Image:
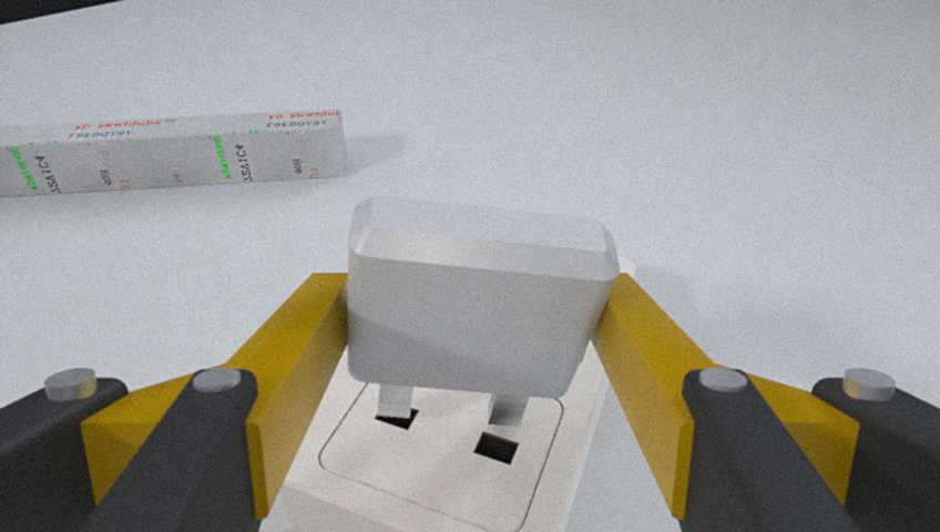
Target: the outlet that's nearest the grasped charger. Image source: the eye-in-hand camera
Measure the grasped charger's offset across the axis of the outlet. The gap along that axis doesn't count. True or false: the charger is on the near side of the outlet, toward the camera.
False
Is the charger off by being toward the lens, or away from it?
Away from the lens, 1.7 mm.
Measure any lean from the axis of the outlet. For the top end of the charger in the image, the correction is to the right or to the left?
left
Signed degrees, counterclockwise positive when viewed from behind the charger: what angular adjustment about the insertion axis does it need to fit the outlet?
-22
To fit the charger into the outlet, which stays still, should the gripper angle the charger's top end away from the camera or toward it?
Angle the top end 7 degrees away from the camera.
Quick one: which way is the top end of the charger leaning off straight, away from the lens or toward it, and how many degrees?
Toward the lens, 7°
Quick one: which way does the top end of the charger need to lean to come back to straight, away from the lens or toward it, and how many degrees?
Away from the lens, 7°
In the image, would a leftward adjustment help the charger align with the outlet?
Yes
